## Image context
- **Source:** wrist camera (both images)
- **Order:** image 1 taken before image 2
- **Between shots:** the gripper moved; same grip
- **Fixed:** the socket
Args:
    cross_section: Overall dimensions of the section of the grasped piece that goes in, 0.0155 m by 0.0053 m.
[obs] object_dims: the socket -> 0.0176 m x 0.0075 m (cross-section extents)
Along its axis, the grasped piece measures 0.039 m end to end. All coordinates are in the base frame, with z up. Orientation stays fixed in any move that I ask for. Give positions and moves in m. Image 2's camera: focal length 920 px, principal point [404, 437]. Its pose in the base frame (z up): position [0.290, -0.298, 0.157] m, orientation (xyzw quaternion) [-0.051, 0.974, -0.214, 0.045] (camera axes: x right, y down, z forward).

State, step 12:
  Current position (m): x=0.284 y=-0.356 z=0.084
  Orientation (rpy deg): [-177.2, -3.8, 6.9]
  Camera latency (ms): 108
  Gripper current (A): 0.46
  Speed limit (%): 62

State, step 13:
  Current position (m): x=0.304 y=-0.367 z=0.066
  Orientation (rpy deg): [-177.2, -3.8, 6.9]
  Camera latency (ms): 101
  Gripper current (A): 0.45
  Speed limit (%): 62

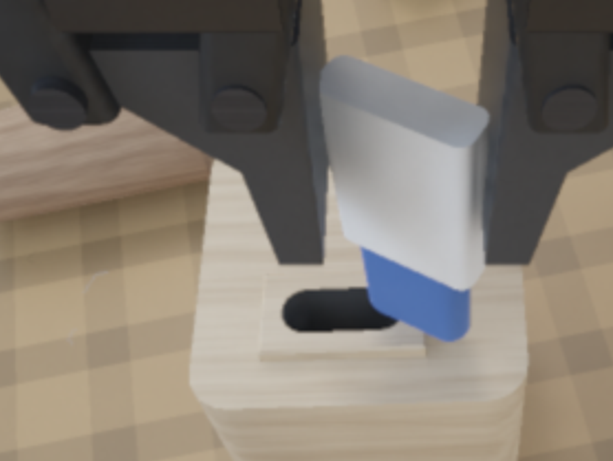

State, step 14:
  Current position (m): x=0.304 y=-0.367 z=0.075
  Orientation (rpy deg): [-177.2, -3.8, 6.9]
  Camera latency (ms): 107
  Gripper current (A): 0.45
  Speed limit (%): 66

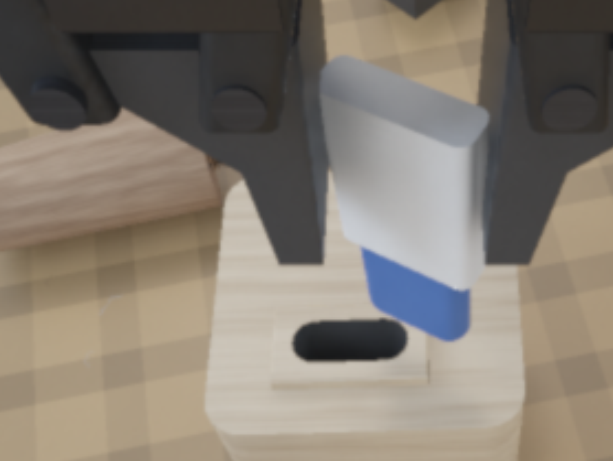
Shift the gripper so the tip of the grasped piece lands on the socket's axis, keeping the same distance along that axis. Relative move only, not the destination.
x=0.011 y=0.000 z=0.000
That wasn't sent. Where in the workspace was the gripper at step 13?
x=0.304 y=-0.367 z=0.066
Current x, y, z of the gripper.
x=0.304 y=-0.367 z=0.075
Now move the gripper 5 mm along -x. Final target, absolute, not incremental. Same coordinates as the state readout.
x=0.299 y=-0.367 z=0.075
